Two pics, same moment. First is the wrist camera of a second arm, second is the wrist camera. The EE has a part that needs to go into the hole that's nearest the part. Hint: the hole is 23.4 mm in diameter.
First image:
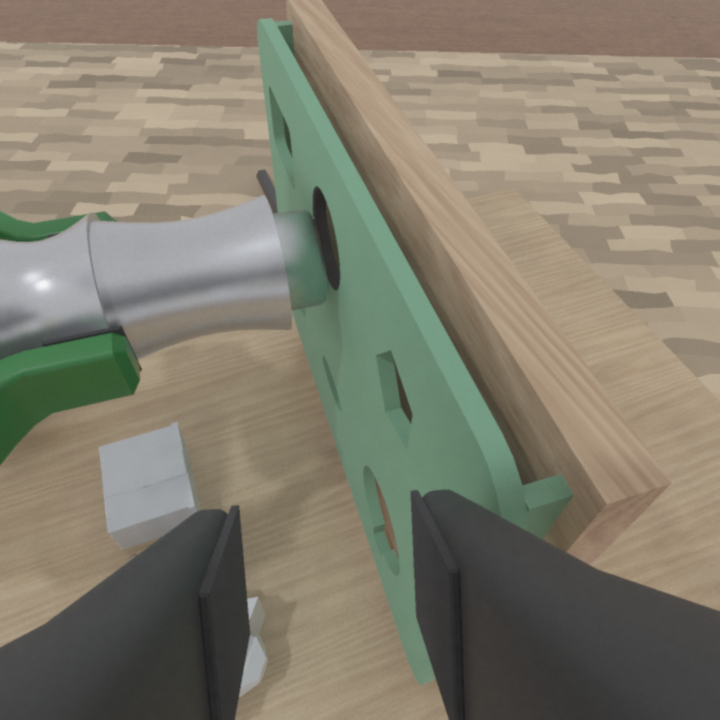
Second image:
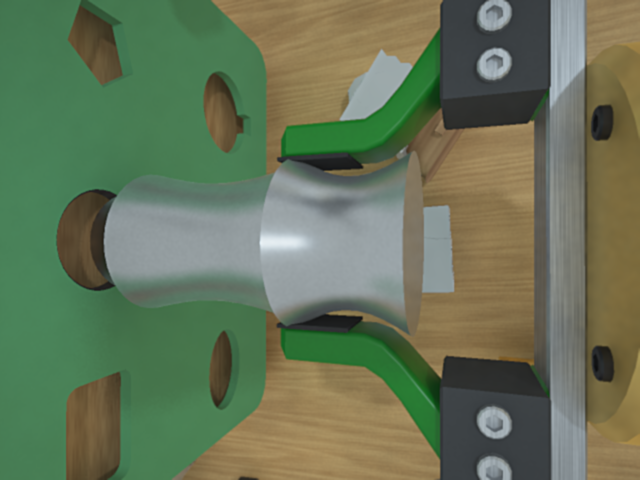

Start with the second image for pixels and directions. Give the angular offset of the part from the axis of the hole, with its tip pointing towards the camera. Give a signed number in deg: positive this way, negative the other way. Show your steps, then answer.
Tip at [126, 241]
50 mm back along its center line: [315, 242]
If it were straight, that would be at [316, 241]
The difference has a component of 1.2 px towards the camera
At about 1.53 px/mm, that's 1.2 / 1.53 = 0.8 mm
Its back end leans asin(0.8 / 50) = 1° that way, so its tip points away from the camera
Answer: -1
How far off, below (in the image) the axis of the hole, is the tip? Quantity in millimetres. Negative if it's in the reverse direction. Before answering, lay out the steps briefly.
Tip at [126, 241], hole at [102, 240]
Gap along the axis ≈ 2.7 mm
Pushed straight in, it lands at [118, 241]
Its miss has a component of 1.0 px down in the image
Scale that way ≈ 4.06 px/mm
Offset = 1.0 / 4.06 = 0.2 mm
Answer: 0.2
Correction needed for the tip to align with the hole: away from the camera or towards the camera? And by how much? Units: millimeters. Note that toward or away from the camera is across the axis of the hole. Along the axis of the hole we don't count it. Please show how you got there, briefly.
The second image: tip at [126, 241], hole at [102, 240]
The first image: tip at [315, 257], hole at [325, 239]
Let g be the gap along the axis, d the offset away from the second image's camera, and s the offset downward in the second image
s ≈ 0.3 mm
In the second image it looks 5.4 mm out along the axis: 0.7 g + 0.72 d = 5.4
In the first image it looks 3.3 mm out along the axis: 0.98 g + 0.12 d + 0.15 s = 3.3
Solving: g = 2.7 mm, d = 4.8 mm
Answer: 4.8 mm towards
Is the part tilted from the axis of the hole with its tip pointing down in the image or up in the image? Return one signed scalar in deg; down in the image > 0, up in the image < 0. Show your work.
Tip at [126, 241]
50 mm back along its center line: [315, 242]
If it were straight, that would be at [316, 241]
The difference has a component of 1.5 px down in the image
At about 4.73 px/mm, that's 1.5 / 4.73 = 0.3 mm
Its back end leans asin(0.3 / 50) = 0° that way
Answer: 0
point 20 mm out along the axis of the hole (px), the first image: [240, 255]
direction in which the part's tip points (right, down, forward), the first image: [0.95, -0.21, 0.21]
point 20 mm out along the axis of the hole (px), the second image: [172, 240]
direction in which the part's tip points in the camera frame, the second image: [-0.94, -0.01, 0.33]
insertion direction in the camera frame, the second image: [-0.95, 0.00, 0.31]
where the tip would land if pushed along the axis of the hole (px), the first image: [326, 255]
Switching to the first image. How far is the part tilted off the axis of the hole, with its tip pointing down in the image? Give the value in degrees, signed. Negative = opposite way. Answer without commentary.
1
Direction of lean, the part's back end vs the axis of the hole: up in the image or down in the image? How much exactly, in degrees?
1° up
